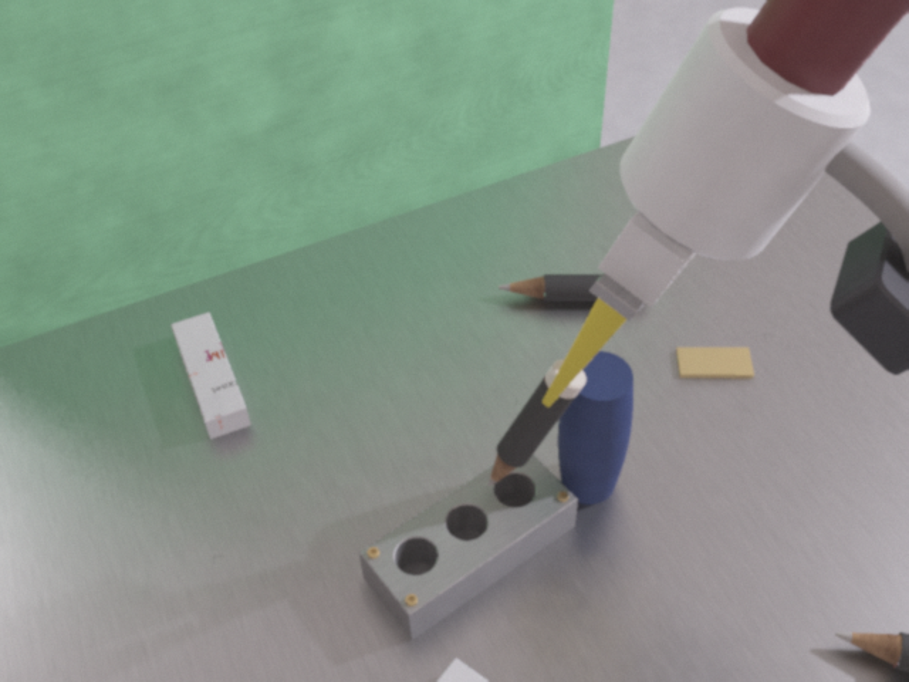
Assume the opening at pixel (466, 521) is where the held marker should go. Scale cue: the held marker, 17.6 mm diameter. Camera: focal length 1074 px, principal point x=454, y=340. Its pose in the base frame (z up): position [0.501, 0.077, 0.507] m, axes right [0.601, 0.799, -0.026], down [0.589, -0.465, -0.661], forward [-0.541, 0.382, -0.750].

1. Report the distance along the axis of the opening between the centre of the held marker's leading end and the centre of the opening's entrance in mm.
3 mm
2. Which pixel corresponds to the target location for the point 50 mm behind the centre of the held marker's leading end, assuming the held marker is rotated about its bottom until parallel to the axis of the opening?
x=489, y=428
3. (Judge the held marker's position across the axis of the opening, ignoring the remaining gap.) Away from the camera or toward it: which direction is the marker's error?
Away from the camera.
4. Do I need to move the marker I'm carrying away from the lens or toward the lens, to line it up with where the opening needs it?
I need to move it toward the lens.
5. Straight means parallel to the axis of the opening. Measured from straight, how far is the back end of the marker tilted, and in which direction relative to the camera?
2°, away from the camera
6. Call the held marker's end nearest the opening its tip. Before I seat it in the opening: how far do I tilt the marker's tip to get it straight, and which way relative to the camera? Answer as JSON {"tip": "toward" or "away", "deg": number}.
{"tip": "away", "deg": 2}
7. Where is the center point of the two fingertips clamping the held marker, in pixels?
x=556, y=392
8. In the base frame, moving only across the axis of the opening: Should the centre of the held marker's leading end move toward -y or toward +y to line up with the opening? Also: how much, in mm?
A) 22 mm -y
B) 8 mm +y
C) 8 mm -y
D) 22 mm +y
A
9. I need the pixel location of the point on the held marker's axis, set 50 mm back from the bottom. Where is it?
x=529, y=429
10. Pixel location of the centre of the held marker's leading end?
x=489, y=485
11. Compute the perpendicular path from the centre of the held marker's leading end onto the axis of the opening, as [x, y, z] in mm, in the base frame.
[8.9, -22.1, 0.0]
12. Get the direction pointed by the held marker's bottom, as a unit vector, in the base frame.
[-0.21, -0.34, -0.92]
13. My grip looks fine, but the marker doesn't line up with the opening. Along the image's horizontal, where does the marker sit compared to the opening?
To the right of it.
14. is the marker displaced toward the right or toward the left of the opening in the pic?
toward the right
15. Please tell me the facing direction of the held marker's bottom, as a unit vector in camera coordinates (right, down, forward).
[-0.37, 0.64, 0.67]
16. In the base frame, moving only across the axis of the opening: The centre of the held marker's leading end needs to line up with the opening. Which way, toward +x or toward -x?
+x
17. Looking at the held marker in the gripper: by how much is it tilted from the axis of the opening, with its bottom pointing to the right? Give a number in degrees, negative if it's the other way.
-23
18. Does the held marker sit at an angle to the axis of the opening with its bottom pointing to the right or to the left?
Left
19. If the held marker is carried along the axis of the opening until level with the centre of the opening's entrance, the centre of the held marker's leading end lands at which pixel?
x=489, y=488
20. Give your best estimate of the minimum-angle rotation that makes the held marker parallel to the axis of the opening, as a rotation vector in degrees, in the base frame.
[20, -12, 0]
